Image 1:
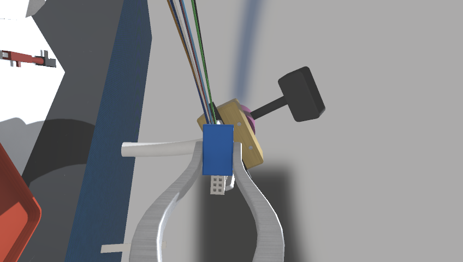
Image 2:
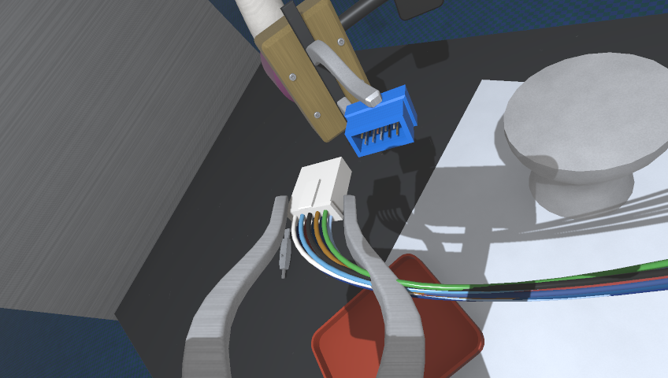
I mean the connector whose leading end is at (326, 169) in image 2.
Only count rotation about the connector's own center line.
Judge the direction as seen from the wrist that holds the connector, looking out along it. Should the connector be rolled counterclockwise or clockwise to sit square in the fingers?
Clockwise
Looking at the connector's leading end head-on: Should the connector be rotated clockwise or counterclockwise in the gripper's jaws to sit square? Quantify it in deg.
29 degrees counterclockwise
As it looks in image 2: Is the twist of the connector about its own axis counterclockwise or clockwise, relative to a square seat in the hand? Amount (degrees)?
29 degrees counterclockwise
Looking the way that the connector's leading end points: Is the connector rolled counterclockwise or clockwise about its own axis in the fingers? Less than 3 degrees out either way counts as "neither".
Counterclockwise
